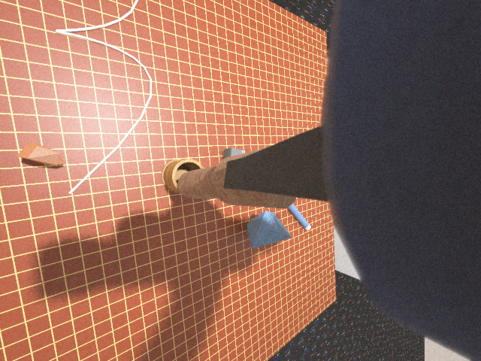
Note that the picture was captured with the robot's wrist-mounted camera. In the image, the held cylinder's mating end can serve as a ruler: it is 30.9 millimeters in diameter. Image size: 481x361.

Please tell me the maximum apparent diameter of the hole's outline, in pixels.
29 px
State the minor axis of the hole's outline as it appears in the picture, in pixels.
27 px
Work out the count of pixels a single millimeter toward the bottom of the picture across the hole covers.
0.9
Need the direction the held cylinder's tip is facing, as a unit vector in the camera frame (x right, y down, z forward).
[-0.63, 0.06, 0.77]
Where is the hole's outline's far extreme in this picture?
(202, 177)
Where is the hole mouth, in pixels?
(189, 176)
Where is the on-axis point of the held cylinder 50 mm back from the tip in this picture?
(213, 182)
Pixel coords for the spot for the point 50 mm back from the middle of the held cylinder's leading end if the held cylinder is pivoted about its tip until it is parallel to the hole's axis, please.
(210, 187)
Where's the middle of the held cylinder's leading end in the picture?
(190, 184)
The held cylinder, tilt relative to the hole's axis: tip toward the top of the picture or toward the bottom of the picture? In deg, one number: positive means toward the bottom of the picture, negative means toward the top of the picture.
+5
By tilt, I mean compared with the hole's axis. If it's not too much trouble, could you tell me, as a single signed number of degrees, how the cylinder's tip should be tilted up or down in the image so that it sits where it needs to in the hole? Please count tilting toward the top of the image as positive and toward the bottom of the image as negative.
+5°
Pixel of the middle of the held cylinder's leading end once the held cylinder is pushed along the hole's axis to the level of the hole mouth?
(189, 184)
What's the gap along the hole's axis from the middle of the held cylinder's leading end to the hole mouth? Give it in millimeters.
Unclear from this far: roughly 0 to 10 mm. A closer look would settle it.
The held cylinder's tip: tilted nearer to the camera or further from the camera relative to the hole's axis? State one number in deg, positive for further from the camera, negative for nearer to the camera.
-3
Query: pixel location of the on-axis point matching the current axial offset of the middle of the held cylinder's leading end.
(190, 176)
